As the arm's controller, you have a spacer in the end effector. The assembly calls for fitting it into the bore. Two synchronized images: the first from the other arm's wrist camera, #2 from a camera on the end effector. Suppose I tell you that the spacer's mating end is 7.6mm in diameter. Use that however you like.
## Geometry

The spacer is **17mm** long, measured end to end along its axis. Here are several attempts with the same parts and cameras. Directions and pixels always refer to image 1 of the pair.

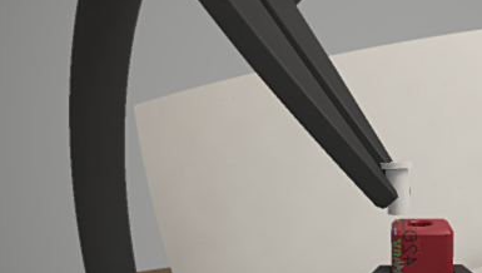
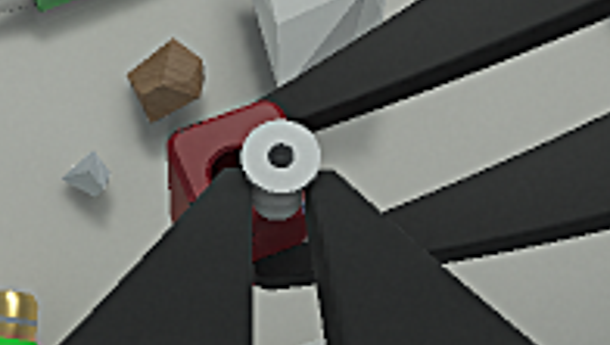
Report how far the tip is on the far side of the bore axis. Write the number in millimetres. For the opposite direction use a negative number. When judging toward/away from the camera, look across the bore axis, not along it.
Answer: -3.2
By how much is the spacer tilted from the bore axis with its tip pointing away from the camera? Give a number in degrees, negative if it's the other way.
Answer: -4

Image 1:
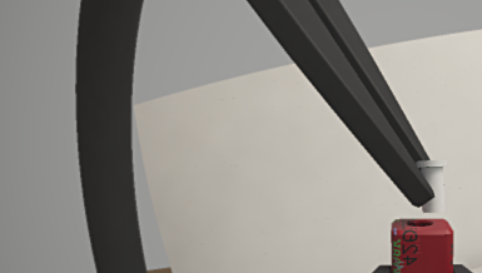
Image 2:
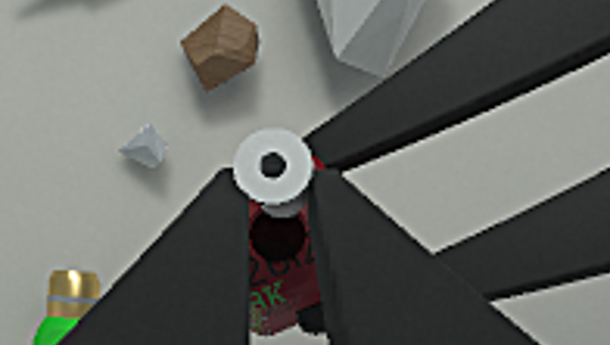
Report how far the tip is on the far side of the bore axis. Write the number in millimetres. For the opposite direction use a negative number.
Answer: -2.5
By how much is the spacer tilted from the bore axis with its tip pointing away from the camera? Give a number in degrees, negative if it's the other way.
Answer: -6
